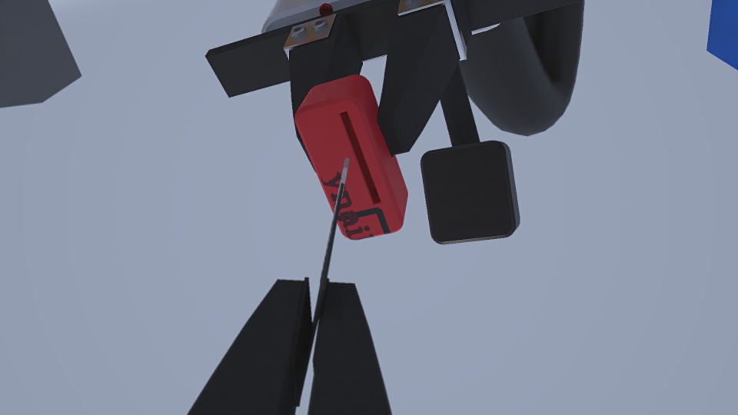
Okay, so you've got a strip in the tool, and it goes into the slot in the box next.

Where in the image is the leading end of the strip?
[336, 209]
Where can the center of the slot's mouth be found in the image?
[360, 159]
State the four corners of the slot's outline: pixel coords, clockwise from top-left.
[339, 113], [346, 111], [380, 202], [373, 204]
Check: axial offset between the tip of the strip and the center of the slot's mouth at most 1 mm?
no
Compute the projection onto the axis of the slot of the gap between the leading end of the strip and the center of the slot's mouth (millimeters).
29 mm
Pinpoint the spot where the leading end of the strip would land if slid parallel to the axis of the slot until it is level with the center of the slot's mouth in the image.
[357, 150]
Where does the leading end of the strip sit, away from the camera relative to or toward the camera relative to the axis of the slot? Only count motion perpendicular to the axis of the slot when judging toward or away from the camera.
toward
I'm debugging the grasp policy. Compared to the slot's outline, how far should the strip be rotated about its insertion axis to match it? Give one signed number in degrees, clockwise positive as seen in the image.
-31°
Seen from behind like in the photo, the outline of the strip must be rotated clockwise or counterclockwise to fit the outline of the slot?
counterclockwise
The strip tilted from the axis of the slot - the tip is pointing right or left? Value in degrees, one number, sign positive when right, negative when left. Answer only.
-5
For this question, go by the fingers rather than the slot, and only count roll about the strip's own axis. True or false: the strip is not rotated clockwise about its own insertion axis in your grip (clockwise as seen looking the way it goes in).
False
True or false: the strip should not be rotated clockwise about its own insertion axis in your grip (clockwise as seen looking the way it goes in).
True
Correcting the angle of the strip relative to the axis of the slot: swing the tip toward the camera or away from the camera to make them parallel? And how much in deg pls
0°
